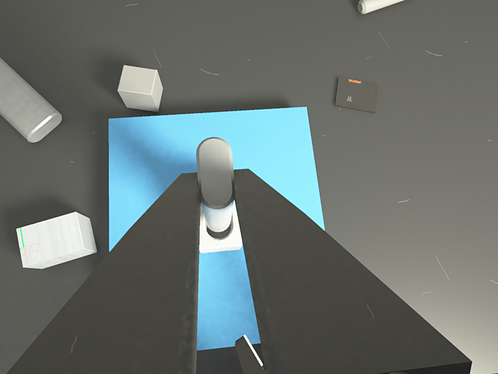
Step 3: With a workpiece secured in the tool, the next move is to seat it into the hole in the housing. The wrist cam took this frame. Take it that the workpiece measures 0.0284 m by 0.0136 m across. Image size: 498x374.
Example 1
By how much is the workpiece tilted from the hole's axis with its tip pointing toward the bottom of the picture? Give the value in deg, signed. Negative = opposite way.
0
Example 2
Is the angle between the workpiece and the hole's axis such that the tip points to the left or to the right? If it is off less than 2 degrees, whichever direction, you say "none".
none
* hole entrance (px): (217, 212)
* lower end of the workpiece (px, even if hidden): (217, 206)
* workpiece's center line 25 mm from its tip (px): (216, 196)
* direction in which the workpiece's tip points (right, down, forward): [-0.08, 0.25, 0.97]
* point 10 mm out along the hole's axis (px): (217, 209)
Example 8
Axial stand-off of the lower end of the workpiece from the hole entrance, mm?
Unclear when looking along the axis: probably 3 to 25 mm. A look from the side would help.
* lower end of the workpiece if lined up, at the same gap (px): (217, 209)
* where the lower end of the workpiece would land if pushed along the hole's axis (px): (217, 209)
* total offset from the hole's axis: 1.7 mm
